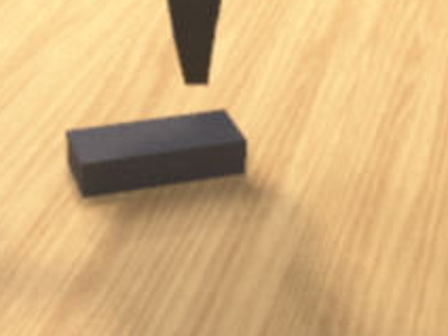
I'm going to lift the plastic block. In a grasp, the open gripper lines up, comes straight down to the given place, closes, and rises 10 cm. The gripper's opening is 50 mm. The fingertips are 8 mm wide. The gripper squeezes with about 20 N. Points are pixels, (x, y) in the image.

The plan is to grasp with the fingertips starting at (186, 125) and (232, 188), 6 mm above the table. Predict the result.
It's held firmly, and lifts cleanly.
